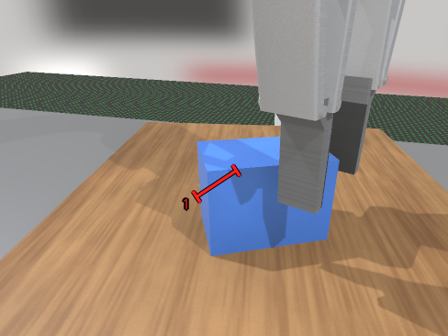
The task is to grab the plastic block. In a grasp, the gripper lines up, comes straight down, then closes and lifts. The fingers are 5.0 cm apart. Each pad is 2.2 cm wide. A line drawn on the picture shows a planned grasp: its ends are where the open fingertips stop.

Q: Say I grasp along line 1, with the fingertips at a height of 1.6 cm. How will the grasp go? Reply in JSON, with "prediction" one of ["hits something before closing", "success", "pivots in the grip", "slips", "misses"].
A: {"prediction": "hits something before closing"}
